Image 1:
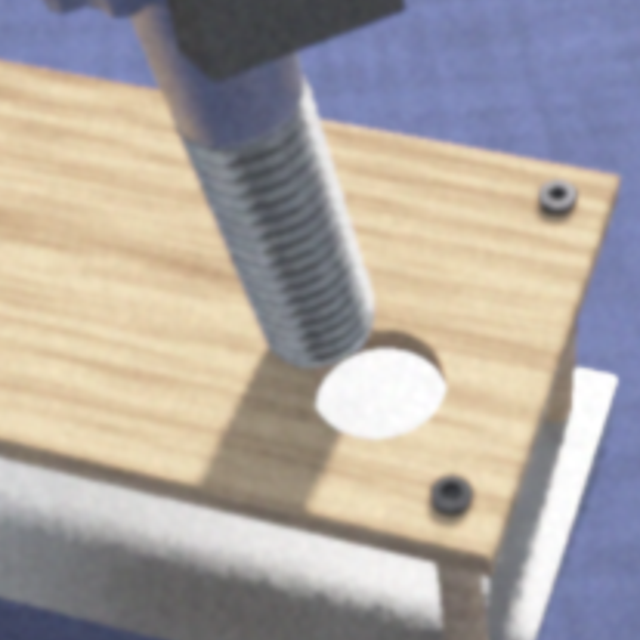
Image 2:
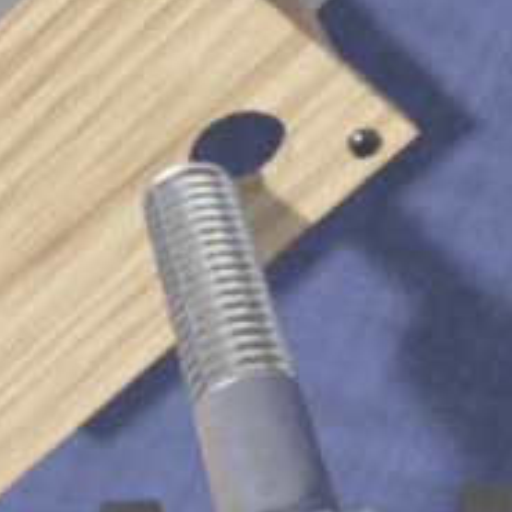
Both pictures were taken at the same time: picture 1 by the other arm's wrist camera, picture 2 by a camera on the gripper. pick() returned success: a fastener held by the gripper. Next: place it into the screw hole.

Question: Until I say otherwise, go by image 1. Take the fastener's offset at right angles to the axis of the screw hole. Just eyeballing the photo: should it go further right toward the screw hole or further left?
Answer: It should go further right.

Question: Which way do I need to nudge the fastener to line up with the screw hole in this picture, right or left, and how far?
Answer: Right, 4.8 mm

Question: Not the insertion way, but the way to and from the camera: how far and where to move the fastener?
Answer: 6.1 mm closer to the camera

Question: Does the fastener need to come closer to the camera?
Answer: Yes.

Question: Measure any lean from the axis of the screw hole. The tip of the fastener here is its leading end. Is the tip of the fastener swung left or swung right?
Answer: It's swung right.

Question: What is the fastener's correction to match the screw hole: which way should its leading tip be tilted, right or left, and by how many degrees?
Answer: Left, 5 degrees

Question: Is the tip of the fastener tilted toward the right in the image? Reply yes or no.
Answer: yes
